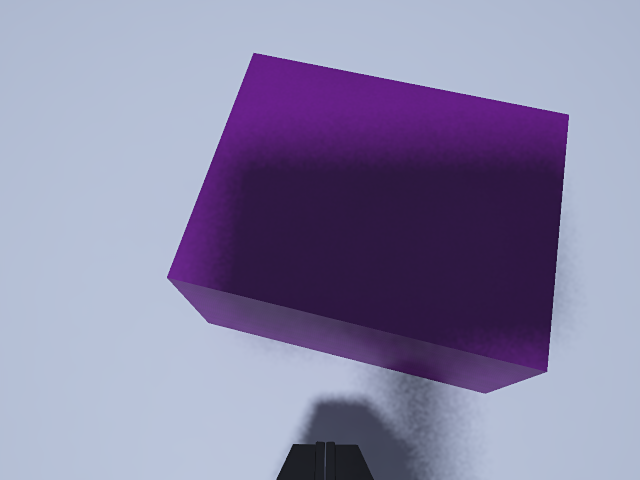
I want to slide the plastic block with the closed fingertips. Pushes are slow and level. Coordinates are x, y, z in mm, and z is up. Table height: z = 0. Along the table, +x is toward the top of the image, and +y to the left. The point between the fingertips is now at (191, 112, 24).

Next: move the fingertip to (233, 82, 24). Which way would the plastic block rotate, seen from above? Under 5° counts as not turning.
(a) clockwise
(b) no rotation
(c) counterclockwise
c

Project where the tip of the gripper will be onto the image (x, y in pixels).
(460, 254)

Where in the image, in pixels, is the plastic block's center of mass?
(372, 228)

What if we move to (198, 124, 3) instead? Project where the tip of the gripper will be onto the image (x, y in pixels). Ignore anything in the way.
(275, 427)

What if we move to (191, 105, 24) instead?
(360, 460)

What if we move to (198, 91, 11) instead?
(418, 425)
